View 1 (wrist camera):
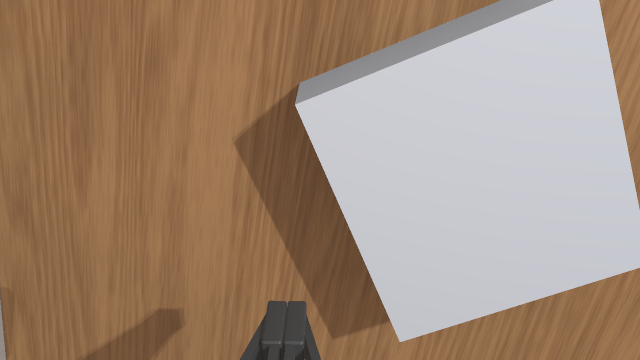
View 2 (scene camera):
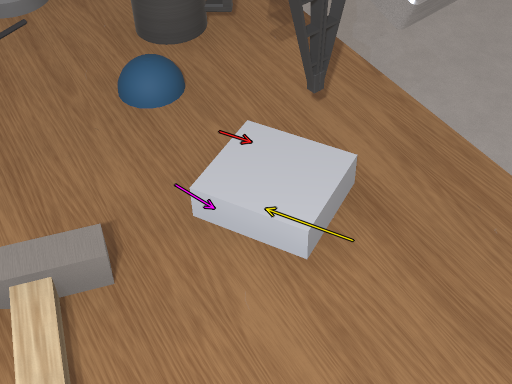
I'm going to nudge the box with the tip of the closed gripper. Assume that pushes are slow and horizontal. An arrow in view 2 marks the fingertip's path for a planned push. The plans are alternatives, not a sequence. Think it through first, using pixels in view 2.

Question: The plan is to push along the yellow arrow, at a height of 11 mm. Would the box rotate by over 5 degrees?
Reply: Center of mass: (275, 185)
Path: (353, 240) to (266, 209)
Looking along the push, its line passes 23 mm left of the center of mass.
Pushing on the left turns it clockwise.
Answer: Yes.

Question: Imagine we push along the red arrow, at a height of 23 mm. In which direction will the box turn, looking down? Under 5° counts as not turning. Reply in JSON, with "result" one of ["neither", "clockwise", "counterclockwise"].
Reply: Center of mass: (275, 185)
Path: (219, 131) to (250, 141)
Looking along the push, its line passes 28 mm left of the center of mass.
Pushing on the left turns it clockwise.
Answer: {"result": "clockwise"}
